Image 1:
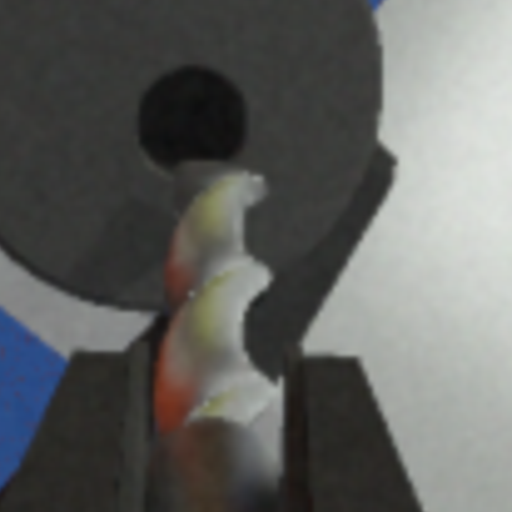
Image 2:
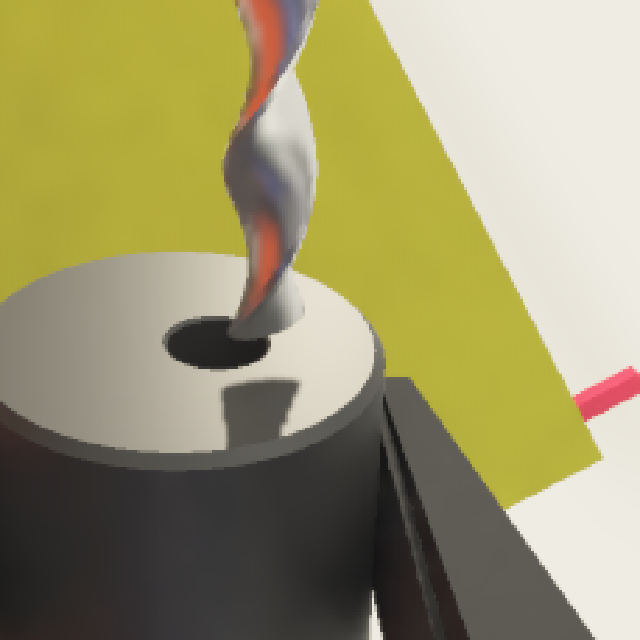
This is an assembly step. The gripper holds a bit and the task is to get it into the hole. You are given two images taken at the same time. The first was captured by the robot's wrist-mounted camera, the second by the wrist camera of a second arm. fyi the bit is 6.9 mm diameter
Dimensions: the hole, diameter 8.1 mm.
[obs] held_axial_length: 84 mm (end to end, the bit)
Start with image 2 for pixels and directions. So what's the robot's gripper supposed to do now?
Tilt the bit's tail end 13° farther from the camera, pivoting on its leading end. Shift the bit 4 mm left and 2 mm farther from the camera. Then guide it straight in.
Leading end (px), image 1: [219, 182]
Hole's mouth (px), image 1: [191, 123]
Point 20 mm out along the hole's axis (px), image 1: [236, 169]
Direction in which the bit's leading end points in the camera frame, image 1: [0.00, -0.17, 0.99]
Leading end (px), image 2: [266, 321]
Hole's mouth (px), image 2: [216, 341]
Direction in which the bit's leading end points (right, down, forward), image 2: [0.02, 0.87, 0.50]
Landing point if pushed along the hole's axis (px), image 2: [265, 353]
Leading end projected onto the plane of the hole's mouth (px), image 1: [213, 176]

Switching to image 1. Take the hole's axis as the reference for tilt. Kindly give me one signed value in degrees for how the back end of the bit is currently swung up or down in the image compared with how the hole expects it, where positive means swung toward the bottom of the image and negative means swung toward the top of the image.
+9°

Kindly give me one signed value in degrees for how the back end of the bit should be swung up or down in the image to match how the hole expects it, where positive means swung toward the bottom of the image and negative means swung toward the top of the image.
-9°
